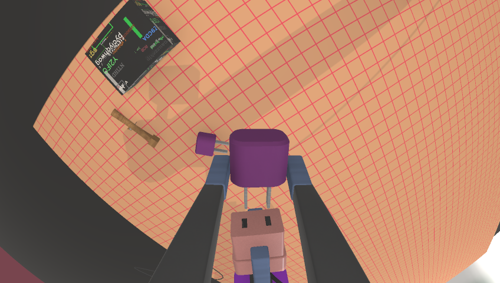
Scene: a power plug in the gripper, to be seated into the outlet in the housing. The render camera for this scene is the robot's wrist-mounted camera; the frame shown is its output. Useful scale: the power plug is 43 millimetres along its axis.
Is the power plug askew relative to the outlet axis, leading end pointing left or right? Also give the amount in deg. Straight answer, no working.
5.2° left

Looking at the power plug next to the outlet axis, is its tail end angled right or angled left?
Right

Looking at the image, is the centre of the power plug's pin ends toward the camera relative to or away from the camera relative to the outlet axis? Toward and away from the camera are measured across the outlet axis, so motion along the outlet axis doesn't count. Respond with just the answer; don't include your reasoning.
Away

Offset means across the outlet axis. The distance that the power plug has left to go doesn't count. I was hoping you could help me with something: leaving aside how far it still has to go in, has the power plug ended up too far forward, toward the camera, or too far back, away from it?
back

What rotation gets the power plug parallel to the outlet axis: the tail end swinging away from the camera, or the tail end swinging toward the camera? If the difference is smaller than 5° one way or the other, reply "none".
none

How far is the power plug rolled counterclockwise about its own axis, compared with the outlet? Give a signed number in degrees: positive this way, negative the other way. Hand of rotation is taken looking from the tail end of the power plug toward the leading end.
+0.1

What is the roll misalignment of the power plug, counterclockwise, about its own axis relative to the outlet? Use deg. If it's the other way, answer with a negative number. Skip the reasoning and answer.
+0.1

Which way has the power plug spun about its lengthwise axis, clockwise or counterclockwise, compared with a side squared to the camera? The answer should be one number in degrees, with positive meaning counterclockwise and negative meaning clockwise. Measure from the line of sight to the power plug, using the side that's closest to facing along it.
+5.6

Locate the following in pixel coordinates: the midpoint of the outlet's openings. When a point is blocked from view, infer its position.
(256, 222)

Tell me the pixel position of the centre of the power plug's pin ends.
(256, 205)

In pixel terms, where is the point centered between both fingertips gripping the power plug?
(258, 162)

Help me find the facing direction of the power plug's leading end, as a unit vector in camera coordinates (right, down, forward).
[-0.01, 0.93, 0.37]

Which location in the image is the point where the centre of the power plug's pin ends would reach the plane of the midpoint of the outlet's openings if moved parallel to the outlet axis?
(257, 208)

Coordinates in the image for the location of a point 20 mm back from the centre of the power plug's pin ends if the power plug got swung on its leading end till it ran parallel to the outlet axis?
(254, 176)
